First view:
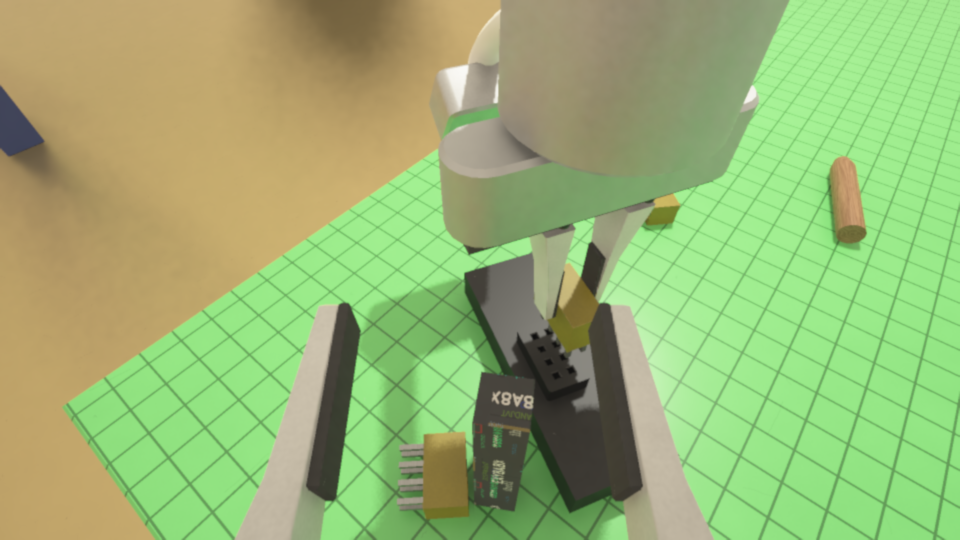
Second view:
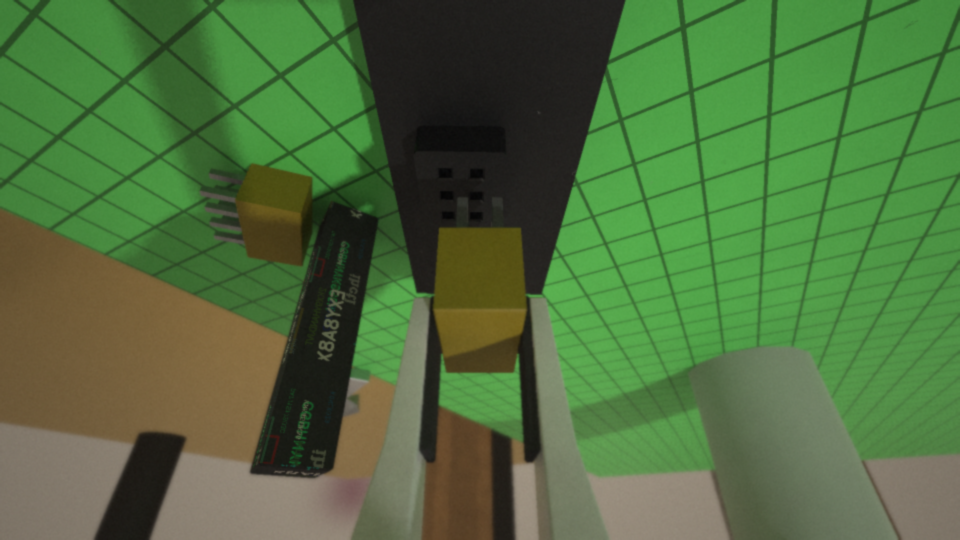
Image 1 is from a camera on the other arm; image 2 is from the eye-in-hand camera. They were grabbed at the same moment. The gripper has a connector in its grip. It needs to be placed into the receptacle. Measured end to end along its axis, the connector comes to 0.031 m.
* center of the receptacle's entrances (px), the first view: x=552, y=352
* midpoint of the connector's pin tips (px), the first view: x=562, y=332
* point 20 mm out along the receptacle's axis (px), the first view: x=557, y=329
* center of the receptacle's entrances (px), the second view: x=461, y=207
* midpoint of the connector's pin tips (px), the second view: x=480, y=233
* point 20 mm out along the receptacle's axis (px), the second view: x=459, y=266
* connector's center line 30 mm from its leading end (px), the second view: x=479, y=341
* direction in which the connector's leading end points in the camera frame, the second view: [0.00, -0.83, 0.56]
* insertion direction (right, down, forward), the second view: [0.00, -0.83, 0.56]
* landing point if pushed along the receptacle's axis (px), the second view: x=480, y=201
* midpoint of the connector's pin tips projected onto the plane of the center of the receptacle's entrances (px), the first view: x=559, y=345
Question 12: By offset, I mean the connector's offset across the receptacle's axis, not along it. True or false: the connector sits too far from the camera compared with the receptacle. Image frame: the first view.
True
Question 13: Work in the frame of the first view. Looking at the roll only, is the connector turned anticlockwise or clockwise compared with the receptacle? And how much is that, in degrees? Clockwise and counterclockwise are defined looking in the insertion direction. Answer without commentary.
anticlockwise, 1°
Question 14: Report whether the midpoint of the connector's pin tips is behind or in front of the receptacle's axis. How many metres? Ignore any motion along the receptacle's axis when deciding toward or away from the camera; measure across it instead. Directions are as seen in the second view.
in front, 0.0025 m
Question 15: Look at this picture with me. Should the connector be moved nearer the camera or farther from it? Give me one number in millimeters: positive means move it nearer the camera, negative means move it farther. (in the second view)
-2.5 mm
